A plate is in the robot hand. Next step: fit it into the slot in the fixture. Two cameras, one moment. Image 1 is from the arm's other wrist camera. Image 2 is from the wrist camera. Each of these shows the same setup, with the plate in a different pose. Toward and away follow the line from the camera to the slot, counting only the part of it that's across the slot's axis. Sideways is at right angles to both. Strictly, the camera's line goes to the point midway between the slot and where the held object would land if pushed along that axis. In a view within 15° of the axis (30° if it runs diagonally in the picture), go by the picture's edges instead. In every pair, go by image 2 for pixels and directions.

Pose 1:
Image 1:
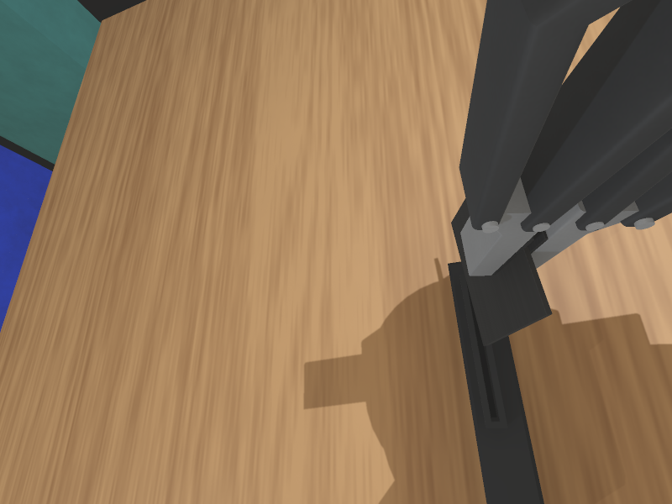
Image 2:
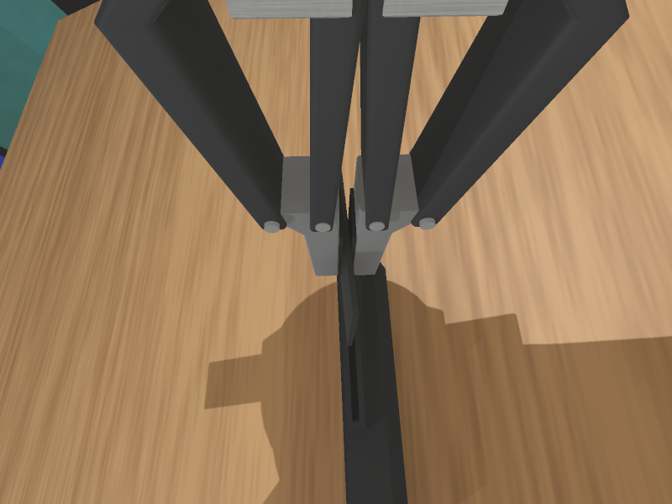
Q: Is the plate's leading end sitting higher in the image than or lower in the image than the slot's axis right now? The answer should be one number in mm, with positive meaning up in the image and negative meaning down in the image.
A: +26.1
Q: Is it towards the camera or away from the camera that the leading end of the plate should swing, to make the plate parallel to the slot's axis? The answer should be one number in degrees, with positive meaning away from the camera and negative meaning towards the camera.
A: -15
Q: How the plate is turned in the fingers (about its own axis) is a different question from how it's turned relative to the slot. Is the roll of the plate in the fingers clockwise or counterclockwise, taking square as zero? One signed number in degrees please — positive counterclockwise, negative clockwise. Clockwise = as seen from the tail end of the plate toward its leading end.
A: +4
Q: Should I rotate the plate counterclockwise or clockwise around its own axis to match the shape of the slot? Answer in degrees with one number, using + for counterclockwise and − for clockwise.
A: -4

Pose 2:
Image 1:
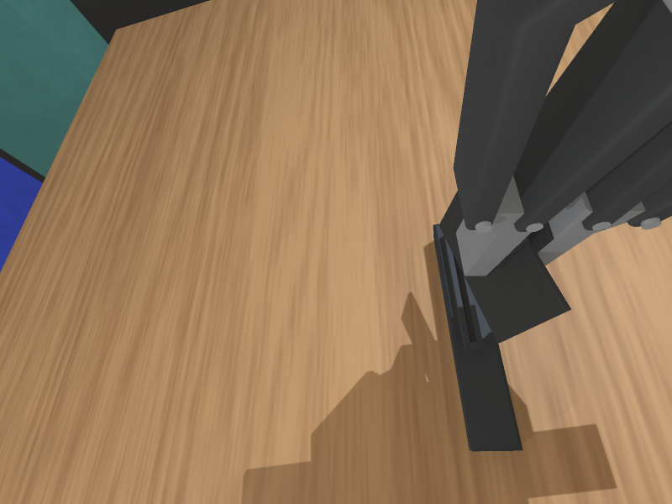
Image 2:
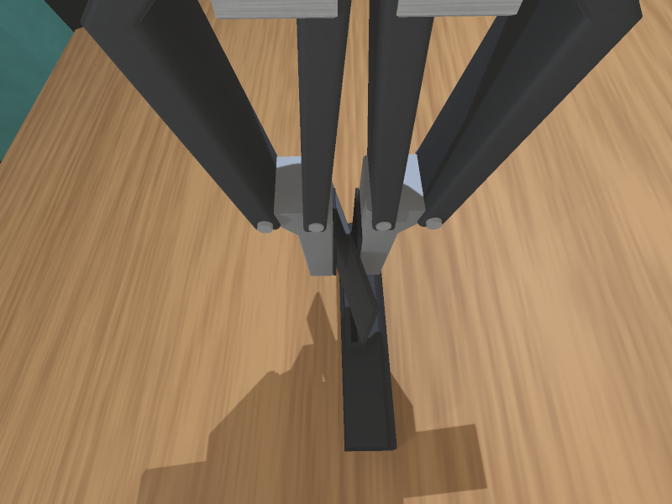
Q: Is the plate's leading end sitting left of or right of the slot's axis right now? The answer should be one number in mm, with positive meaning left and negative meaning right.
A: -0.7
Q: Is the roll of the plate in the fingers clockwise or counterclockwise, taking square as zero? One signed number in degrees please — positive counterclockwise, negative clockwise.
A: +16
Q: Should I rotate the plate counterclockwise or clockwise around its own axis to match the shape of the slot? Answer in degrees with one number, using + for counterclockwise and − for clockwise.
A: -16

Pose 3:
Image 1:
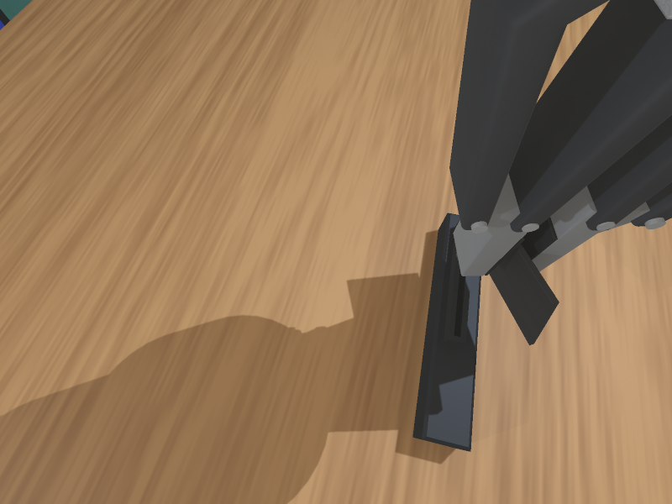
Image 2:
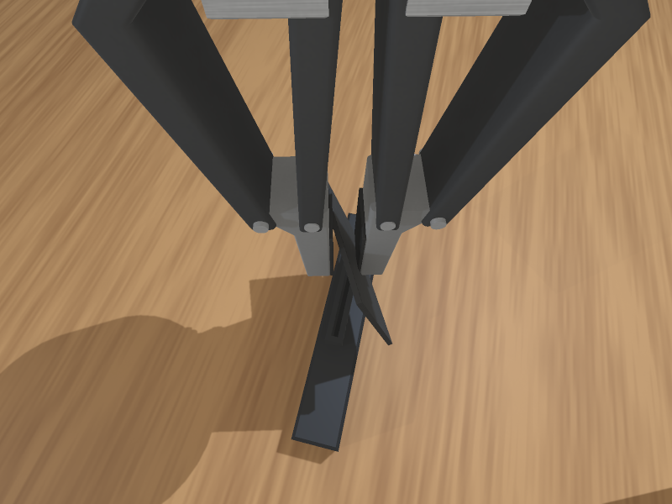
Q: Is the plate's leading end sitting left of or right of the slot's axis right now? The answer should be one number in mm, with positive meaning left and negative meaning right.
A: -11.3
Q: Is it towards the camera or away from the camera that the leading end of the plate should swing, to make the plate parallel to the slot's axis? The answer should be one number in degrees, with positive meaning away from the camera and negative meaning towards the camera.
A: 0
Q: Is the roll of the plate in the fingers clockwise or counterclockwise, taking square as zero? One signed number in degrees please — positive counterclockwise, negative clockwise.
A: +13
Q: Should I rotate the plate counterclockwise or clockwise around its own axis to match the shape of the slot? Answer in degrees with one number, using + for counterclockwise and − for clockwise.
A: -28

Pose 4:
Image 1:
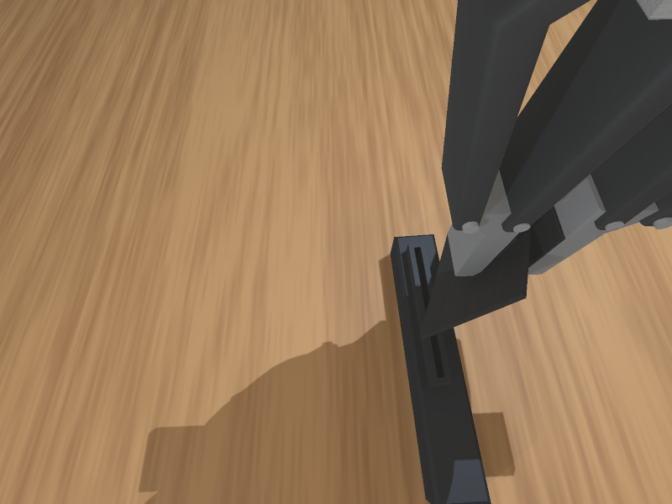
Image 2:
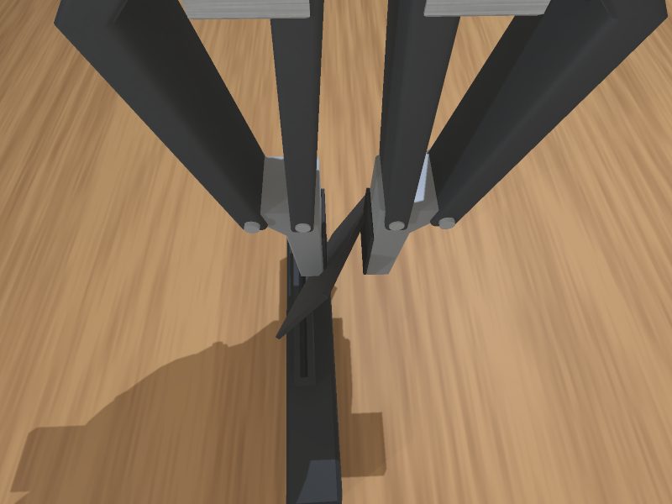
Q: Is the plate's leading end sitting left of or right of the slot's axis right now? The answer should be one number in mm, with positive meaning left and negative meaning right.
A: -6.7
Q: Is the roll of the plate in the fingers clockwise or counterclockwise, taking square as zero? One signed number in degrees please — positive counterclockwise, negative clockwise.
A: -26
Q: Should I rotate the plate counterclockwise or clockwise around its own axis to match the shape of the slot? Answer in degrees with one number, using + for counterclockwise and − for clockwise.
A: +28

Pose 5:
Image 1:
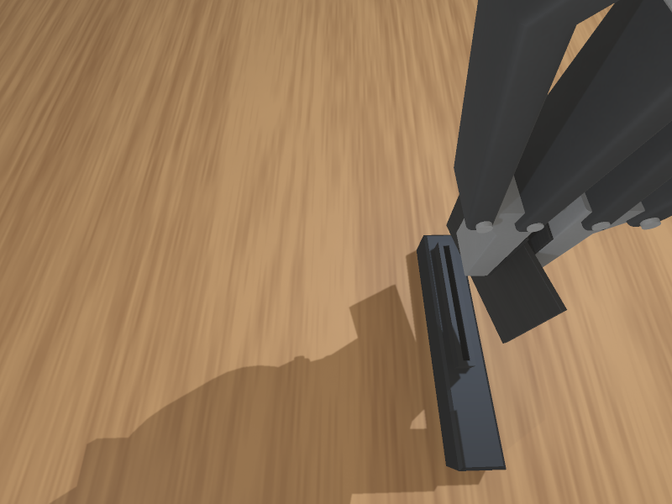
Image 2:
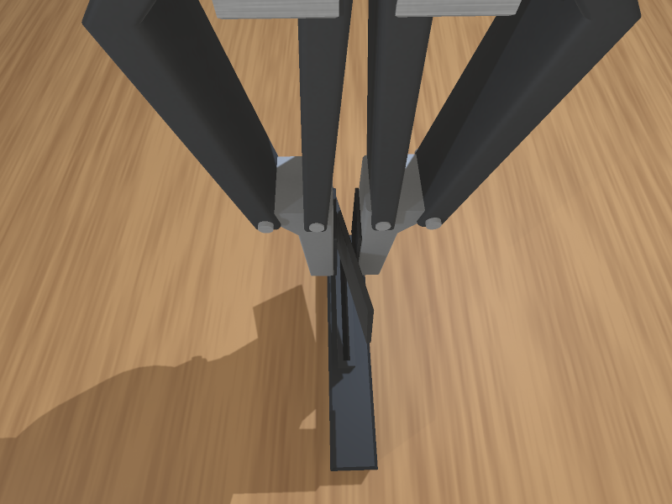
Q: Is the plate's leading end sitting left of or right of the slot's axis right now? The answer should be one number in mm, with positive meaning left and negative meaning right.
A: -1.5
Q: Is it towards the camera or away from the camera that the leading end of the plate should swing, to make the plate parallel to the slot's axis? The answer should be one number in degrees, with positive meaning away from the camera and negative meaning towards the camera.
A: -1
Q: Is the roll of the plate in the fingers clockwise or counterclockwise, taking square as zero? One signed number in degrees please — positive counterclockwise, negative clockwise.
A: +14
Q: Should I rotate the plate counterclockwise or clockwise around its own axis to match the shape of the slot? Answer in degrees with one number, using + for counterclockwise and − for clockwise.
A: -14
